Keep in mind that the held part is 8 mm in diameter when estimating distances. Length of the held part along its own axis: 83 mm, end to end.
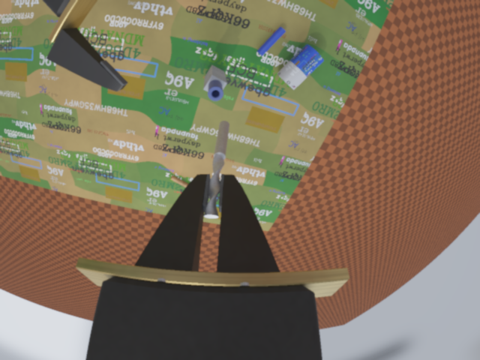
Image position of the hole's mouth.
(215, 93)

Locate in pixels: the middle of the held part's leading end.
(224, 124)

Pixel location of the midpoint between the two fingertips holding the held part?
(215, 177)

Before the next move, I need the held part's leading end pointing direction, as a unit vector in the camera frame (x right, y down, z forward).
[0.04, -0.76, 0.64]

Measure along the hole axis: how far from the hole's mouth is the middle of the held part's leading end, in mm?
Hard to tell from this far: probably 61 to 87 mm. A closer look would help.

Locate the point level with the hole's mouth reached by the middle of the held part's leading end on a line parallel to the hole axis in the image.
(221, 95)

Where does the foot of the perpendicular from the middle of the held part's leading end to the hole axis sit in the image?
(217, 122)

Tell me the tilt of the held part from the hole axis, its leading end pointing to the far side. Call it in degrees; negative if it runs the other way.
-11

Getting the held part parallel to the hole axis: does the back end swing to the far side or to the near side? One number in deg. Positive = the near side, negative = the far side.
11

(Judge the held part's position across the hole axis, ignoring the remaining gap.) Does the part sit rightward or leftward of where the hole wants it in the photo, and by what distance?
Rightward, 5.6 mm

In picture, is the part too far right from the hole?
Yes

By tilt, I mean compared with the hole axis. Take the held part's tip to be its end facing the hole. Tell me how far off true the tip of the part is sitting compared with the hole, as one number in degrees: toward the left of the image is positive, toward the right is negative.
-9°

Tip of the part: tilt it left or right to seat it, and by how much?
Left by 9°
